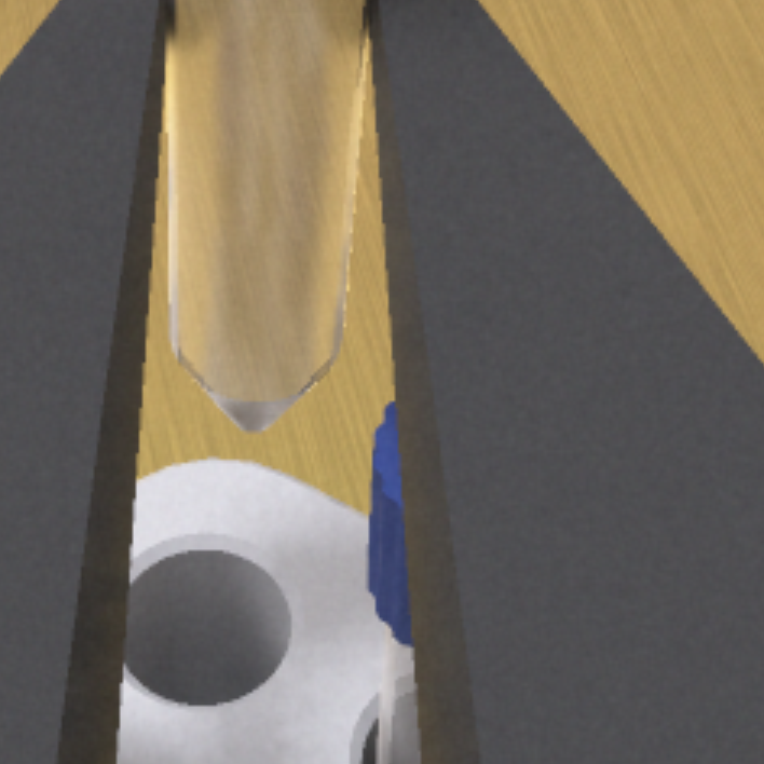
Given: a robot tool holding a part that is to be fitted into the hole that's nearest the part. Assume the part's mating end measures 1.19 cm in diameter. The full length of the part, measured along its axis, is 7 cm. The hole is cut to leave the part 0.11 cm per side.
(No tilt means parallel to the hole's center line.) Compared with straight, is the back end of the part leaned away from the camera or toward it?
Toward the camera
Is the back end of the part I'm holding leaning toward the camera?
Yes.
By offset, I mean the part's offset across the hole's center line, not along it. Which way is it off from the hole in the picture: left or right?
Right
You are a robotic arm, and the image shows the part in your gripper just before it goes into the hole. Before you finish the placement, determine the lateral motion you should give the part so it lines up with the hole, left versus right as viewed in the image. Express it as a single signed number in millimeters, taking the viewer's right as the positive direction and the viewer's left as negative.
-4.1 mm
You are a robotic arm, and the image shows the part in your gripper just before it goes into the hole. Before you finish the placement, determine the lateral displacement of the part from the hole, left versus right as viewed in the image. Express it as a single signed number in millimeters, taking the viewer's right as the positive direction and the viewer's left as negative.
+4.1 mm
